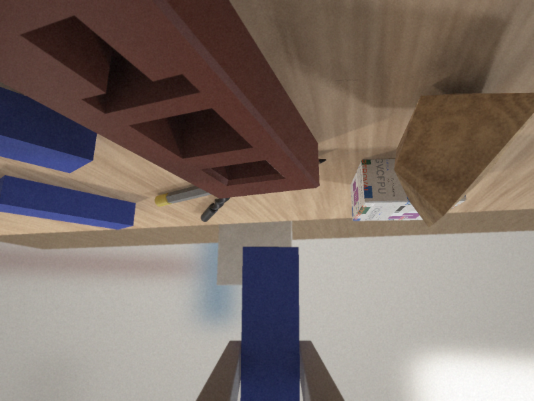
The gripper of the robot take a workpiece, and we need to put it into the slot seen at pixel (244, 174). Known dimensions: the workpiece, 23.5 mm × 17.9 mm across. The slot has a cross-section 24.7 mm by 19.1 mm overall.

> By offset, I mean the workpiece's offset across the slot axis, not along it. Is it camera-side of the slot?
No.

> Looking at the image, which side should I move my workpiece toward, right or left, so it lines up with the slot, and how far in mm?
Left, 11.6 mm

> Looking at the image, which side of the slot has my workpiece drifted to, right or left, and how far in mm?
Right, 11.6 mm

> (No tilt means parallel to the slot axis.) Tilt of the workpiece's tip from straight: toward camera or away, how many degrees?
Toward, 8°
